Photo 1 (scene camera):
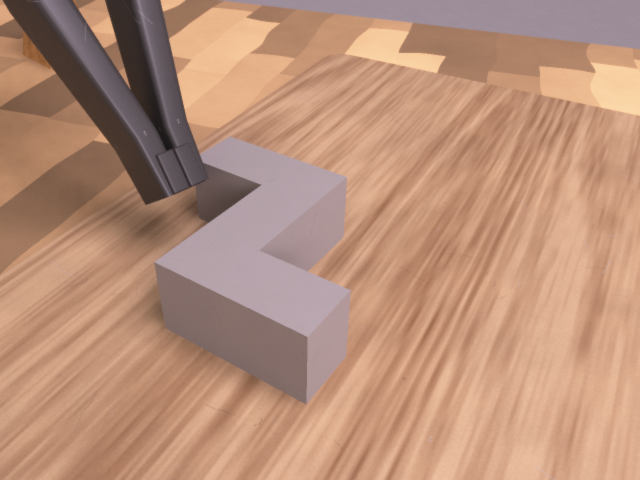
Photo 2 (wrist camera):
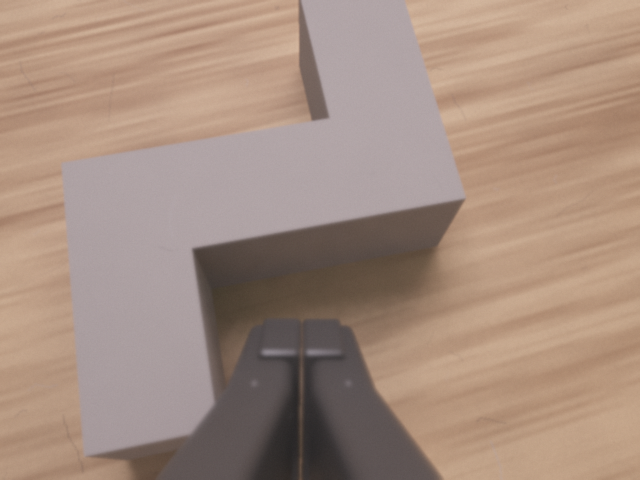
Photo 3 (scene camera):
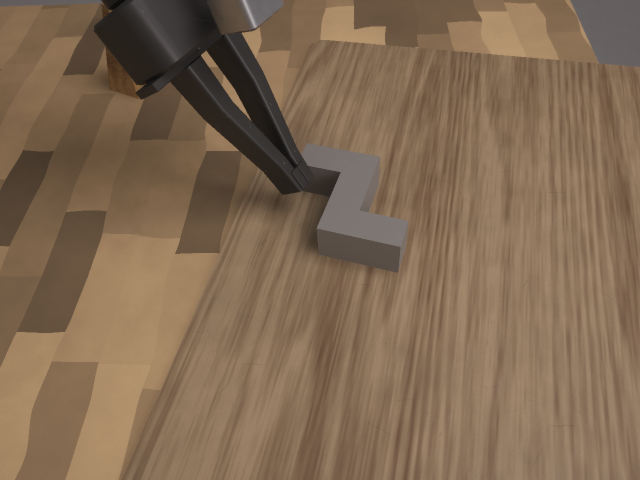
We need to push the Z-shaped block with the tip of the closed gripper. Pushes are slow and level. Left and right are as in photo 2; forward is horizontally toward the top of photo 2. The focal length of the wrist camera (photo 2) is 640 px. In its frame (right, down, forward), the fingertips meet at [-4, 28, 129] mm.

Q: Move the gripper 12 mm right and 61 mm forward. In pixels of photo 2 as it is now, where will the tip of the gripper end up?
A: [357, 117]

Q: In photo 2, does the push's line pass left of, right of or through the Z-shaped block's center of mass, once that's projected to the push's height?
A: Right of it

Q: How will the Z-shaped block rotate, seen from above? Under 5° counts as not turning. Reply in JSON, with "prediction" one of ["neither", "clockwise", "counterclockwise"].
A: {"prediction": "counterclockwise"}

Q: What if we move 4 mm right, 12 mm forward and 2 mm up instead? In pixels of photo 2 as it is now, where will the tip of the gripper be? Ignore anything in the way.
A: [321, 319]
